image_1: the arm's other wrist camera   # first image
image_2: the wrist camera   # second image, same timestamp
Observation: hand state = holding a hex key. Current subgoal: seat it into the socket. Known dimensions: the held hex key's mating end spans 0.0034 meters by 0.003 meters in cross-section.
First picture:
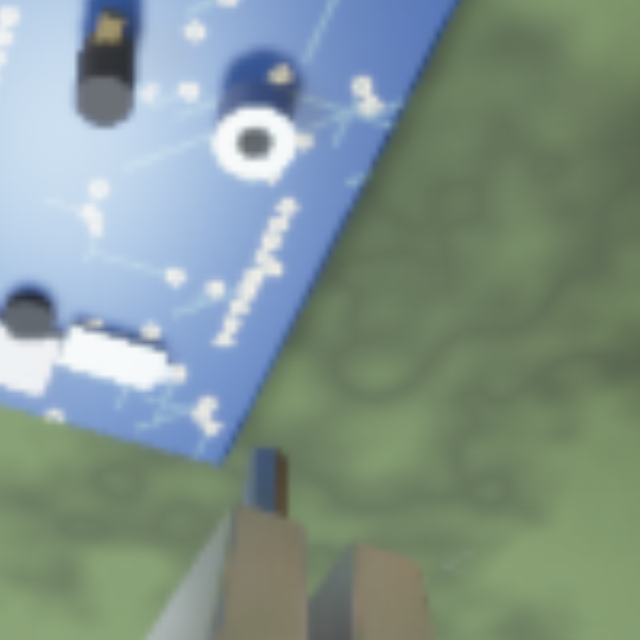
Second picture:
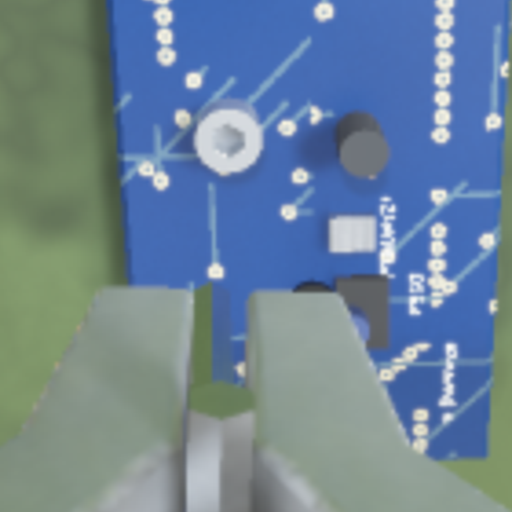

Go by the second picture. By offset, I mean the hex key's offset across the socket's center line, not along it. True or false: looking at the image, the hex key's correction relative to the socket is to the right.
True
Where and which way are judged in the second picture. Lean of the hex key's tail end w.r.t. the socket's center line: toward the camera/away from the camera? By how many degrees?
0°
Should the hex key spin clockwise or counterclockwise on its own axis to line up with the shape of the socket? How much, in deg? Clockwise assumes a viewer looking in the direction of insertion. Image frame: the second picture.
Hard to tell from this view: somewhere between 22° clockwise and 10° counterclockwise. I'd look again from closer, or from another side.
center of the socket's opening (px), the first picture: (255, 143)
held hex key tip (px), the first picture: (266, 458)
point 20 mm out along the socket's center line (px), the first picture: (256, 270)
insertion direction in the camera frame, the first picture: [0.02, -0.73, 0.68]
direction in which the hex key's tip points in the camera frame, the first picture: [0.05, -0.72, 0.69]
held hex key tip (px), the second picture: (211, 299)
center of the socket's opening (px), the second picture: (228, 141)
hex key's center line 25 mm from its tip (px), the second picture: (212, 482)
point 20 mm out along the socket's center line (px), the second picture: (227, 201)
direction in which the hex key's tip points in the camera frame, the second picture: [-0.04, -0.35, 0.94]
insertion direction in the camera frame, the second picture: [-0.01, -0.35, 0.94]
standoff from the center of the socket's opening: 43.9 mm
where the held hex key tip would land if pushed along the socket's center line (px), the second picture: (219, 136)
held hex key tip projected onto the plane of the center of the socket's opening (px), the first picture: (263, 152)
